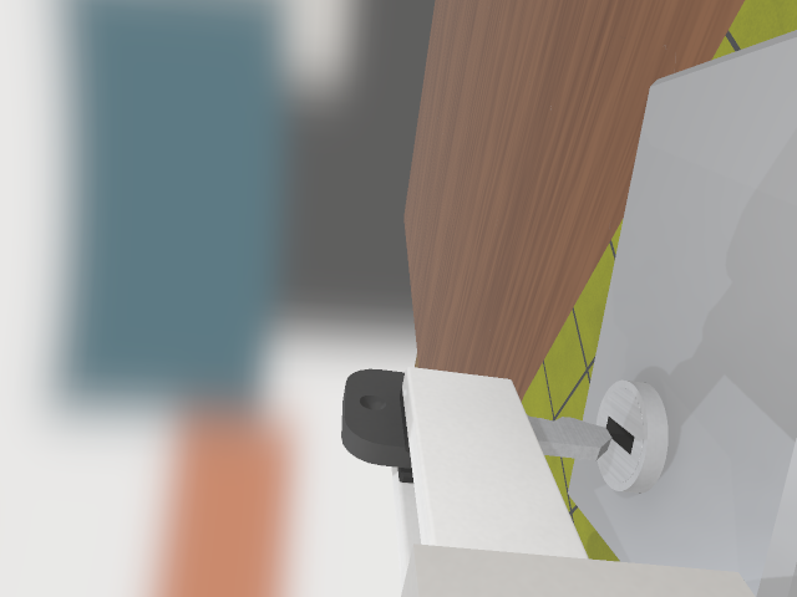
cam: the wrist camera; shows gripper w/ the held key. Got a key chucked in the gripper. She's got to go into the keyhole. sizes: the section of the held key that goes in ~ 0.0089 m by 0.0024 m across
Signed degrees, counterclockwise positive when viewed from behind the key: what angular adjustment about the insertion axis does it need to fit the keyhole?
+14
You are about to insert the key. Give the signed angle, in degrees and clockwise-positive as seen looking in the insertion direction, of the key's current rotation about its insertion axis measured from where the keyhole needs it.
+14°
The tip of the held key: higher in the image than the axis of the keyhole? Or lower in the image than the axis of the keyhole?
Lower
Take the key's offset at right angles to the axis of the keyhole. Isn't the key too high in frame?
No
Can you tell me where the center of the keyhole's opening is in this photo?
[619, 434]
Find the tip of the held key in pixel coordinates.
[606, 438]
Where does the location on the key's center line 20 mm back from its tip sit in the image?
[483, 424]
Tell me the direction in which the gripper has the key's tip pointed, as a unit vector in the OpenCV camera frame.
[0.98, 0.14, 0.13]
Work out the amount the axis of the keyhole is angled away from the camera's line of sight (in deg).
63
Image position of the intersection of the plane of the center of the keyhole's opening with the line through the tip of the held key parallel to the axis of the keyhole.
[619, 440]
